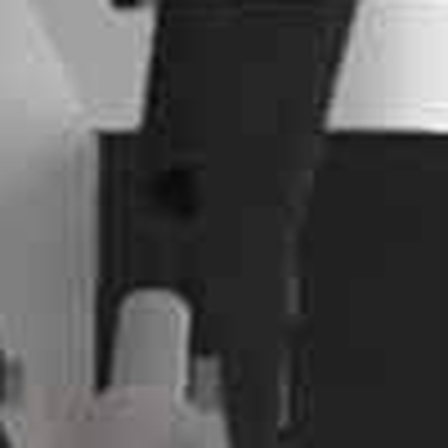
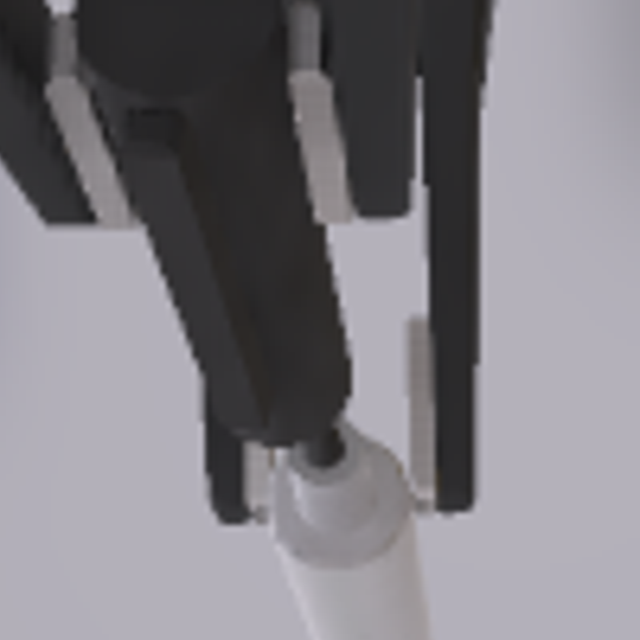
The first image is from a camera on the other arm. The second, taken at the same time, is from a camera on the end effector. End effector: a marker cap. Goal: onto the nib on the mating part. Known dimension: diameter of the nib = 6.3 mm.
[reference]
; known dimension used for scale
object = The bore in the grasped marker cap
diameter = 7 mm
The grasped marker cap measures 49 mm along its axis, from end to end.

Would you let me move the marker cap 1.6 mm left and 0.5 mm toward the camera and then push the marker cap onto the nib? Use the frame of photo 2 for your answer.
Not yet. That move goes the wrong way. Shift the marker cap 1.6 mm right and 0.5 mm toward the camera. Then push it straight on.
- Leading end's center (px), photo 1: (184, 191)
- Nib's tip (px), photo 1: (161, 242)
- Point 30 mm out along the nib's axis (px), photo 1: (184, 25)
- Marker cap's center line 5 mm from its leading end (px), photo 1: (188, 153)
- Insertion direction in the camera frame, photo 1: [-0.01, 0.88, -0.48]
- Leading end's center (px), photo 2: (281, 381)
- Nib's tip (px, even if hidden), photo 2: (314, 413)
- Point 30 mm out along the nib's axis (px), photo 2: (268, 232)
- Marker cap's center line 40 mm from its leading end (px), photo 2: (200, 94)
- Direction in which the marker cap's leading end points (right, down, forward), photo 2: [0.00, 0.38, 0.93]
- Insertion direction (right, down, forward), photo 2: [0.00, 0.38, 0.93]
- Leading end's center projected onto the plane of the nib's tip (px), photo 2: (290, 412)
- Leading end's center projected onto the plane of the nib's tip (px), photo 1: (180, 241)
